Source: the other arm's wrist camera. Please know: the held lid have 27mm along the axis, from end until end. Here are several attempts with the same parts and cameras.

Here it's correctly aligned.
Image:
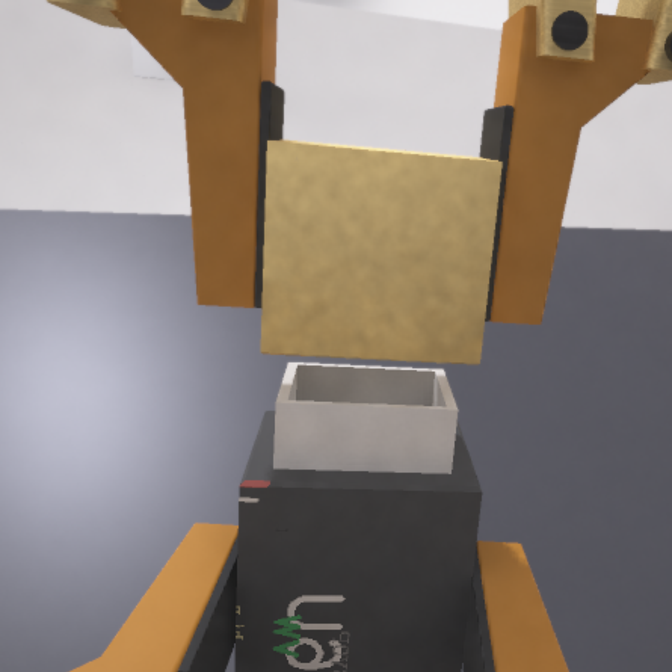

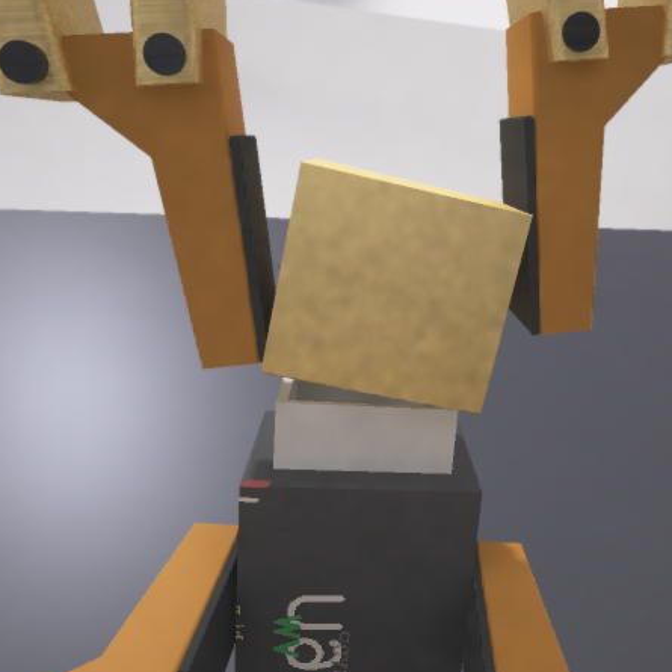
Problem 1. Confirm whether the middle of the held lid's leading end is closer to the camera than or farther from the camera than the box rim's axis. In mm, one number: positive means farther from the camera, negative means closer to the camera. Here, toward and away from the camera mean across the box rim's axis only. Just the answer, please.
-2.7

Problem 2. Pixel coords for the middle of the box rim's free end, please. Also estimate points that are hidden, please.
(367, 384)

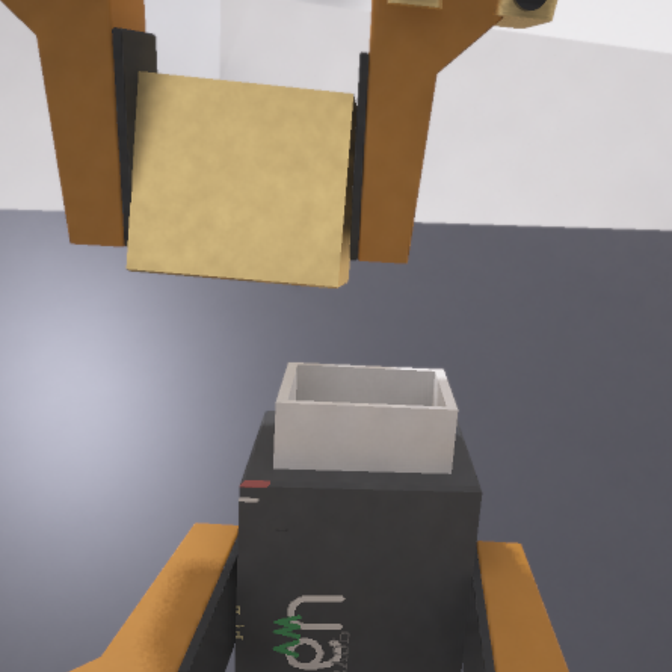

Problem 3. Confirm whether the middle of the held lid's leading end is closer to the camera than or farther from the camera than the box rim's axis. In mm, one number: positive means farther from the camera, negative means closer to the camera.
9.8

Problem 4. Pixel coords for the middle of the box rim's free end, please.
(367, 384)

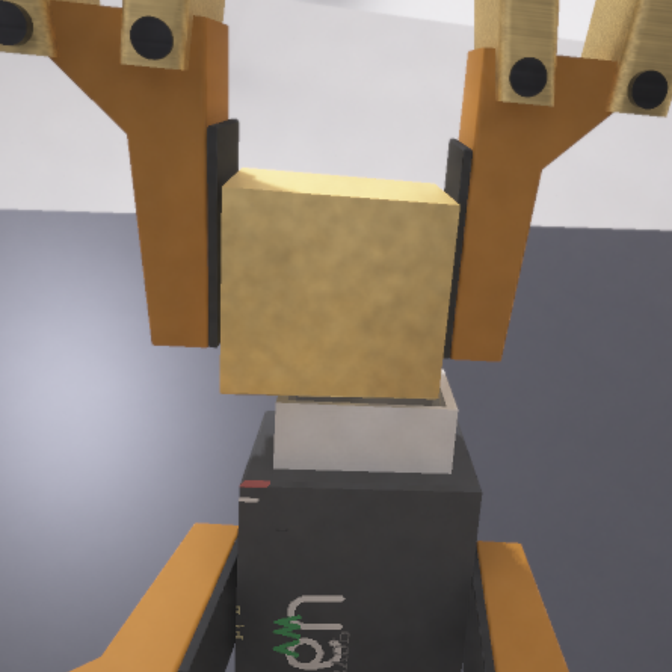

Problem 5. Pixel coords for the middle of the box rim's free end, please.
(367, 384)

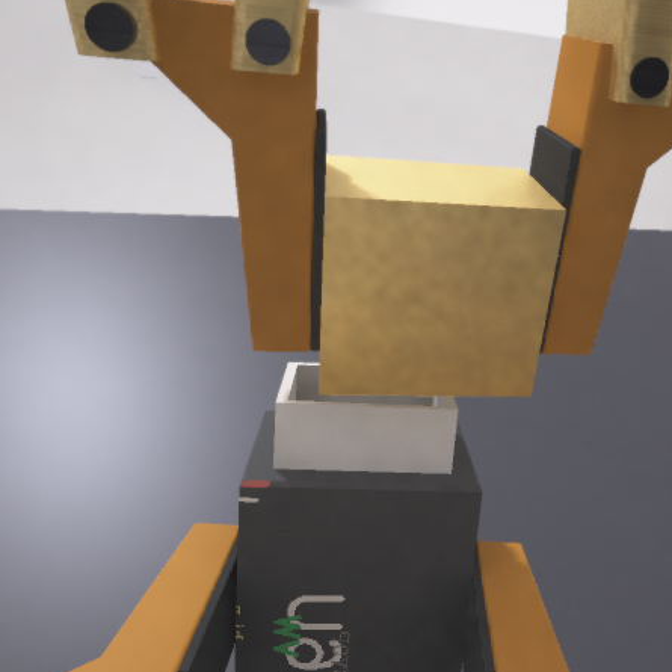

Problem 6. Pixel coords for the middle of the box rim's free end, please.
(367, 384)

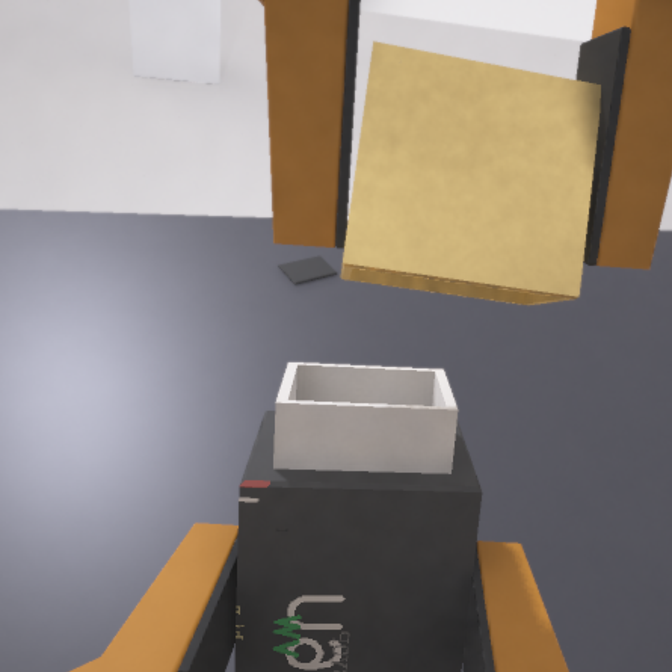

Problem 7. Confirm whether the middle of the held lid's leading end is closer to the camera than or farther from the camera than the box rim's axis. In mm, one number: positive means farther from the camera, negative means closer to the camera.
-6.9

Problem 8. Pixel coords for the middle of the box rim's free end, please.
(367, 384)

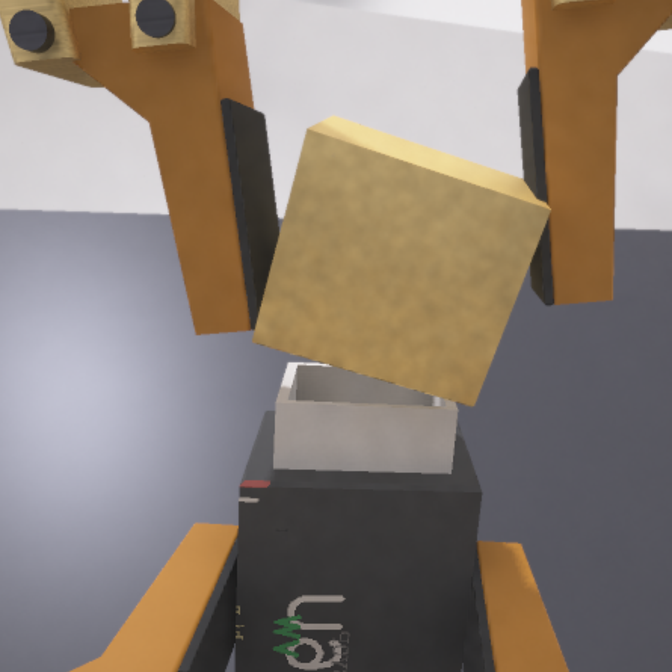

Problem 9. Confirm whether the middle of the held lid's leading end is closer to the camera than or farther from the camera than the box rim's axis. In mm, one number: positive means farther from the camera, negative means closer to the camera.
-4.9

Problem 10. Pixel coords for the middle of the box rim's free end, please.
(367, 384)

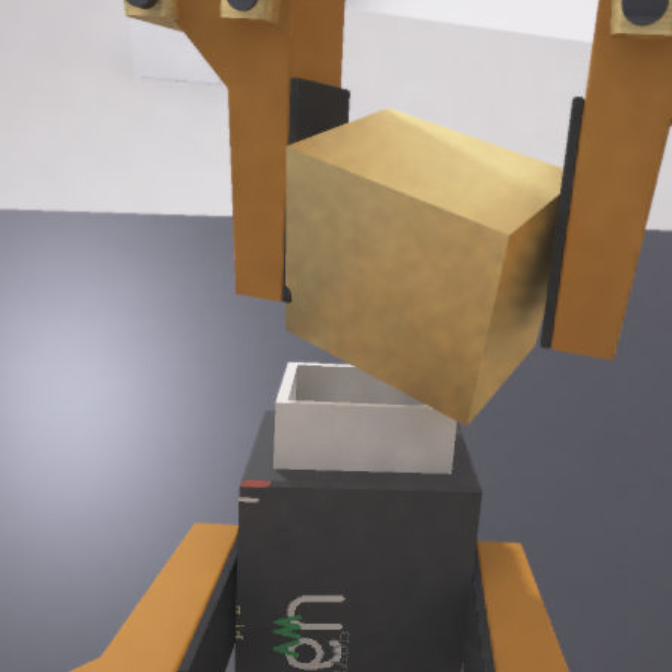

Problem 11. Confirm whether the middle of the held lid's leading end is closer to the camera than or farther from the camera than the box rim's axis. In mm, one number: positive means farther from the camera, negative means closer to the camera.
-4.0

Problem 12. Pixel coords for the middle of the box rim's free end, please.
(367, 384)
